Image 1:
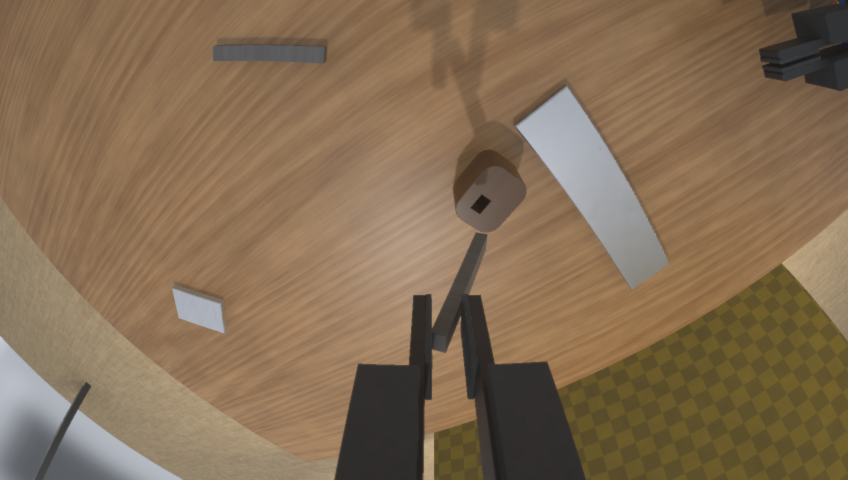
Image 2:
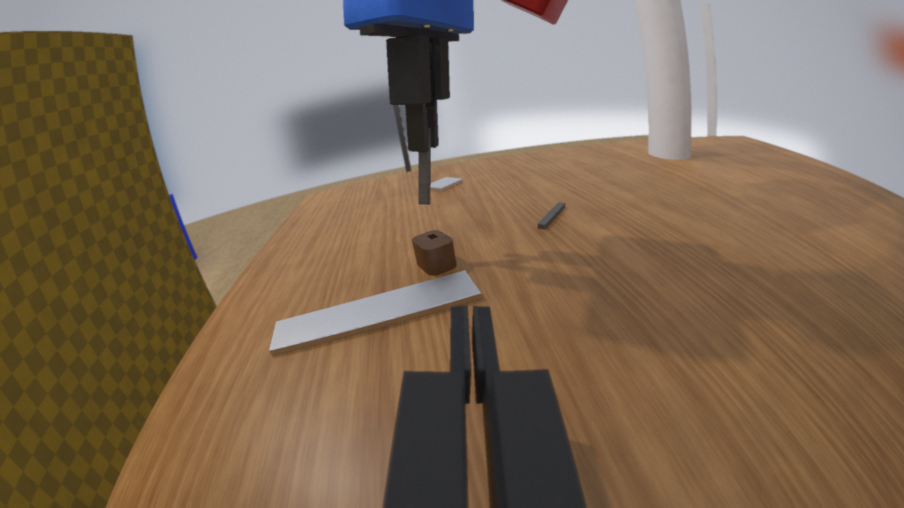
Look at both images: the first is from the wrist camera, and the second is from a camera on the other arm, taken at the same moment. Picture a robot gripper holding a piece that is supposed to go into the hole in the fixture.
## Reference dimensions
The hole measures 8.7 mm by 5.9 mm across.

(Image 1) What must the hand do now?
Tilt the piece's rear end 18 degrees right and 6 degrees away from the camera, pivoting on its leading end. Turn it 35 degrees clockwise, as seen from its rear end. Shift the piece 3.5 mm right and 2.6 mm toward the camera. Then guide it straight in.
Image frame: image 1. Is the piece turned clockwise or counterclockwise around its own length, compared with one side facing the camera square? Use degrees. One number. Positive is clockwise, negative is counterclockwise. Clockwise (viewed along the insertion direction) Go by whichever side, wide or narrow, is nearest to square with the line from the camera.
-14
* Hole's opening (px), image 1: (480, 204)
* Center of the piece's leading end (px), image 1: (481, 240)
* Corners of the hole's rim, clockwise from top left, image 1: (481, 194), (491, 200), (479, 214), (470, 207)
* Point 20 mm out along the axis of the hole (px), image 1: (486, 227)
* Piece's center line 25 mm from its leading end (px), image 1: (466, 277)
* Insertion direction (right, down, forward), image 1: [0.01, -0.55, 0.84]
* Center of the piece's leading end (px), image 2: (424, 204)
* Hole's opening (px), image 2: (432, 236)
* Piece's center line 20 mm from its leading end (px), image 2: (424, 177)
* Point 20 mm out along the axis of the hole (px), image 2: (427, 212)
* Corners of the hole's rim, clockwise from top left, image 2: (426, 236), (433, 233), (438, 236), (431, 239)
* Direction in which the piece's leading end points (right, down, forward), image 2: [-0.01, 0.98, 0.19]
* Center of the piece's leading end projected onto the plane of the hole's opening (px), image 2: (430, 234)
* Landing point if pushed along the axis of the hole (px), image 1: (474, 210)
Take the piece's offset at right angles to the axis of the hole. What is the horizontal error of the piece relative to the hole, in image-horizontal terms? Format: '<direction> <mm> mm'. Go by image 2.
left 1.4 mm
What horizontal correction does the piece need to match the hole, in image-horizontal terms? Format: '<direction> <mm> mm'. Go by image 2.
right 1.4 mm
